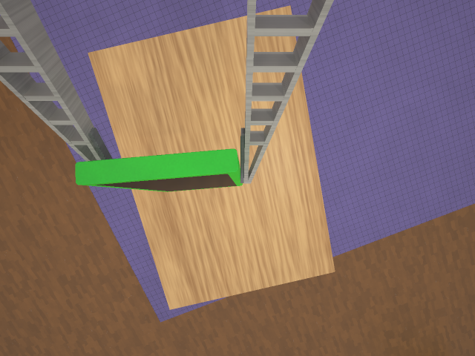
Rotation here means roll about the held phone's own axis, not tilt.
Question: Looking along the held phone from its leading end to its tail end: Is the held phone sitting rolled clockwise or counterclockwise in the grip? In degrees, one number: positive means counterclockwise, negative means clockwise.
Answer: -5
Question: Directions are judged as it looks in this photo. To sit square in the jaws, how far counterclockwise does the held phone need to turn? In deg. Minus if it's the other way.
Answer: -5
